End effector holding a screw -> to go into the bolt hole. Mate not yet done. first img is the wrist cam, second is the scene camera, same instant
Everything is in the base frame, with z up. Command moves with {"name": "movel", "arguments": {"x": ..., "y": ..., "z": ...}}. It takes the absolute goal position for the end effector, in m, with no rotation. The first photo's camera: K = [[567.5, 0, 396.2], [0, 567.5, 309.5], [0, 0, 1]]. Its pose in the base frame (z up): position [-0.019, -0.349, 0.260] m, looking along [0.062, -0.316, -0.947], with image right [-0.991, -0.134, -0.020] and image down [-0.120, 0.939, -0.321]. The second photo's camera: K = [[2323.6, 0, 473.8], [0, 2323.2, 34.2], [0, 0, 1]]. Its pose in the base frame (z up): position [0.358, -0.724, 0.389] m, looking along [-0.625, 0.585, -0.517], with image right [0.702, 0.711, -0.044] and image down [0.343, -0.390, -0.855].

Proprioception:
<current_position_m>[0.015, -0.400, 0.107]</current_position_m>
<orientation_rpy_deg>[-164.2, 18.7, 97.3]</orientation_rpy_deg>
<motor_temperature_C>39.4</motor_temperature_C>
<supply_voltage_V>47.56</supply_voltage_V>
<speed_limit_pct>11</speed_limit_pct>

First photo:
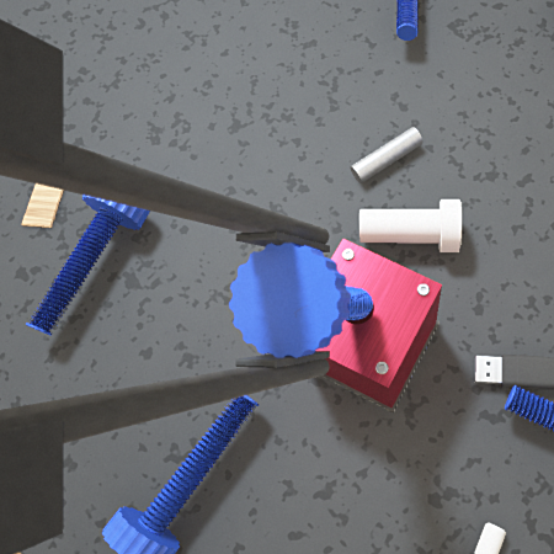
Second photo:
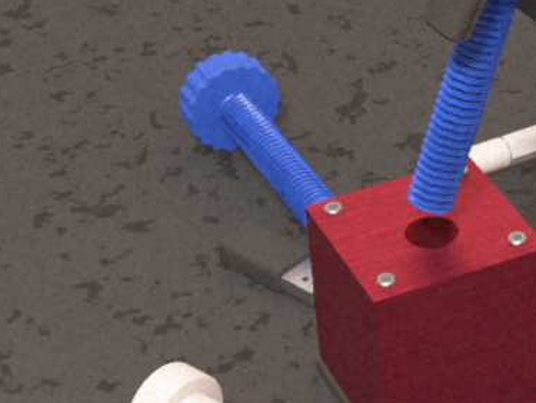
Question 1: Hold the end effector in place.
{"name": "movel", "arguments": {"x": 0.015, "y": -0.400, "z": 0.107}}

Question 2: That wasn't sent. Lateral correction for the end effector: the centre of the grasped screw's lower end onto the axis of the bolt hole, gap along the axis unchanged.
{"name": "movel", "arguments": {"x": 0.016, "y": -0.401, "z": 0.107}}
